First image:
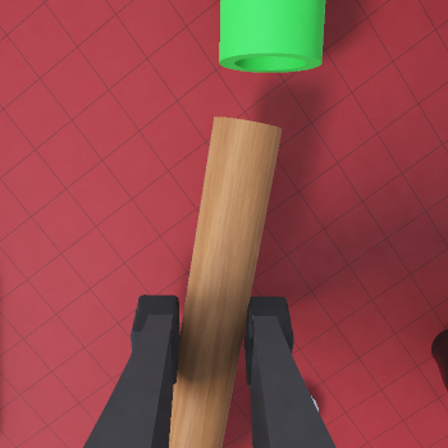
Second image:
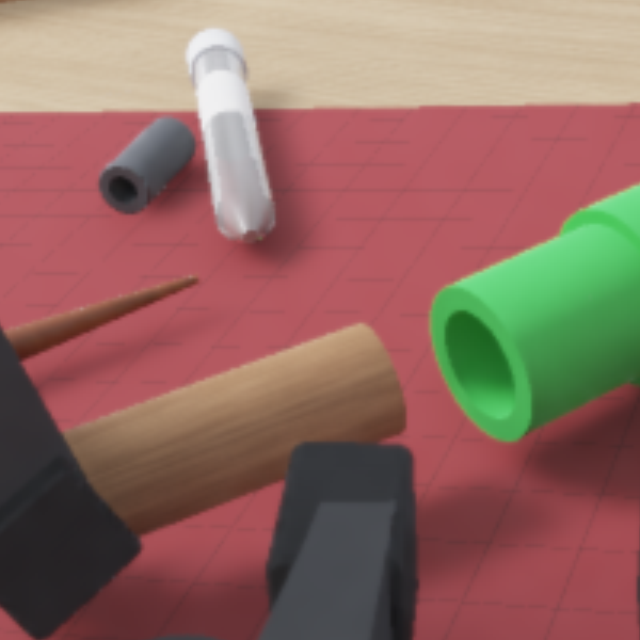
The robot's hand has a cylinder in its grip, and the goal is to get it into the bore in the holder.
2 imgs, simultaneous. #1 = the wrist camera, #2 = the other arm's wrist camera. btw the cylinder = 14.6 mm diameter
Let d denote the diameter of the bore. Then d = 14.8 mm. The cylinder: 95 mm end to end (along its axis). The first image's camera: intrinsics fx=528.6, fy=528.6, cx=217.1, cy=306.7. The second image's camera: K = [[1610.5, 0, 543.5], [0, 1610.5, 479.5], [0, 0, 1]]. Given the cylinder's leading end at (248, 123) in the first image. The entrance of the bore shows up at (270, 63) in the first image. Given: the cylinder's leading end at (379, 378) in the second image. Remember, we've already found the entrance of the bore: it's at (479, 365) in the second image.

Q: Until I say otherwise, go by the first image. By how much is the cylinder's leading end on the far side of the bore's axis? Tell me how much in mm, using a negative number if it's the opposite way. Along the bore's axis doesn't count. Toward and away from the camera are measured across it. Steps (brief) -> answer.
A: The first image: tip at (248, 123), bore at (270, 63)
The second image: tip at (379, 378), bore at (479, 365)
Let g be the gap along the axis, d the offset away from the first image's camera, and s the offset to the right in the first image
s ≈ -4.2 mm
In the first image it looks 11.4 mm out along the axis: 0.98 g + 0.17 d = 11.4
In the second image it looks -3.8 mm across the axis (down is positive): 0.88 d + 0.48 s = -3.8
Solving: g = 12.0 mm, d = -2.0 mm
=> -2.0
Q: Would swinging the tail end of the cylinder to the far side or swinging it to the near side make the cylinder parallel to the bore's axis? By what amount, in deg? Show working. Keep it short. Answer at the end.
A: If it were straight, the cylinder would be seen about 86° from end-on
It's seen about 86° from end-on
Its tail end leans 86 - 86 = 0°
=> 0 degrees
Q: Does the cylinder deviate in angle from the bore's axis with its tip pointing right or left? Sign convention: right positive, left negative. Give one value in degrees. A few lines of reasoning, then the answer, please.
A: Tip at (248, 123)
50 mm back along its center line: (209, 344)
If it were straight, that would be at (241, 348)
The difference has a component of 31.7 px left
At about 4.25 px/mm, that's 31.7 / 4.25 = 7.5 mm
Its tail end leans asin(7.5 / 50) = 9° that way, so its tip points right
=> 9
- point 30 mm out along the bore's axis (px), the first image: (264, 209)
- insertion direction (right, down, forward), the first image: [0.02, -0.97, -0.25]
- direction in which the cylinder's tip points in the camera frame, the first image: [0.16, -0.95, -0.26]
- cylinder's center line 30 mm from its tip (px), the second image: (150, 466)
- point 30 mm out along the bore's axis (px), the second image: (275, 462)
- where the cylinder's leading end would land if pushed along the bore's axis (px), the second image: (457, 342)
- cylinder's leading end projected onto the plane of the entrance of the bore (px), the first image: (249, 61)
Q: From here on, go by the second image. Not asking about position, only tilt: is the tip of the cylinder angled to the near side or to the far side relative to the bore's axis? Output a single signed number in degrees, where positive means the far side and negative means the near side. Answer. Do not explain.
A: -8
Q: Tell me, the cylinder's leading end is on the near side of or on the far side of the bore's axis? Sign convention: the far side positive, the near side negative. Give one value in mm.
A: 2.8
